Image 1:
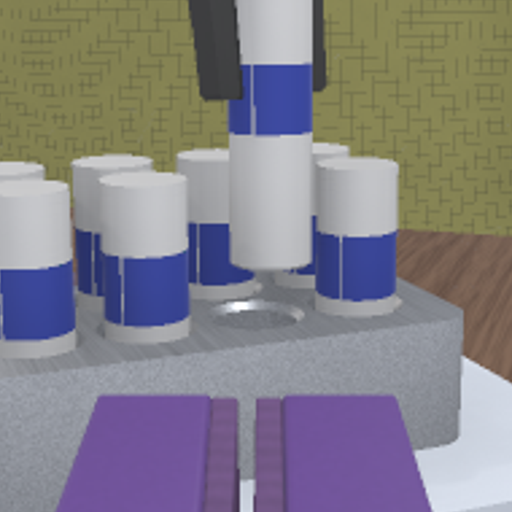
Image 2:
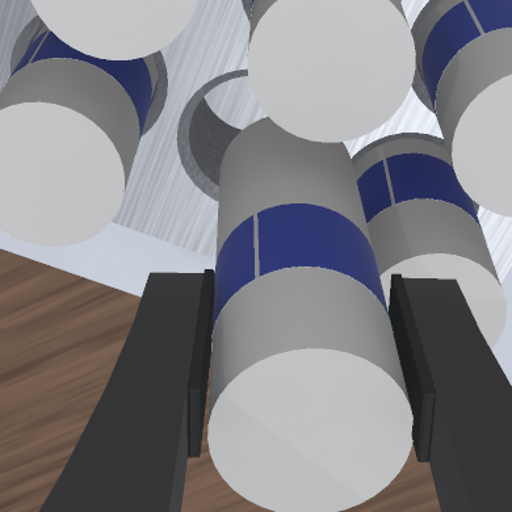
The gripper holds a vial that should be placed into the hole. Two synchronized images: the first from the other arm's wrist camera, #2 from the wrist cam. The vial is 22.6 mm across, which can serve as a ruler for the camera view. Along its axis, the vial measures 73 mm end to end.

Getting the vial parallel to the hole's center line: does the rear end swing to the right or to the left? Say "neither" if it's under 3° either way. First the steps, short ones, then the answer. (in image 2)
Tip at (286, 175)
50 mm back along its center line: (300, 327)
If it were straight, that would be at (287, 340)
The difference has a component of 12.5 px to the right
At about 7.77 px/mm, that's 12.5 / 7.77 = 1.6 mm
Its rear end leans asin(1.6 / 50) = 2° that way, so its tip points to the left
Answer: neither
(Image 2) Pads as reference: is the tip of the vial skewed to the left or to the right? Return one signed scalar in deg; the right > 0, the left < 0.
-1
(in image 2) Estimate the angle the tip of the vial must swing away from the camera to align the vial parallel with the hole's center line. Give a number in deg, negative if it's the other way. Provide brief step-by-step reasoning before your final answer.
Tip at (286, 175)
50 mm back along its center line: (300, 327)
If it were straight, that would be at (287, 340)
The difference has a component of 12.3 px nearer to the camera
At about 6.49 px/mm, that's 12.3 / 6.49 = 1.9 mm
Its rear end leans asin(1.9 / 50) = 2° that way, so its tip points further from the camera
Answer: -2
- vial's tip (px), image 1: (270, 263)
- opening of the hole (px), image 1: (254, 314)
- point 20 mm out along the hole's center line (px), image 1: (254, 244)
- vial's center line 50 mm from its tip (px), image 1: (269, 80)
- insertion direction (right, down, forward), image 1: [0.00, 0.97, 0.25]
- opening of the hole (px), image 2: (253, 142)
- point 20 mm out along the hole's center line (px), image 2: (250, 190)
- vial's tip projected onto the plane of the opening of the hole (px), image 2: (286, 143)
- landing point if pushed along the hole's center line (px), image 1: (271, 310)
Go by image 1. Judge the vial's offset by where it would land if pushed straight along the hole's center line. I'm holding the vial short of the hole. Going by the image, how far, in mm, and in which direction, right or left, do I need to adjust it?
4.5 mm, left
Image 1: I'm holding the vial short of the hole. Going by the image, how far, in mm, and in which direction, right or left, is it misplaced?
4.5 mm, right
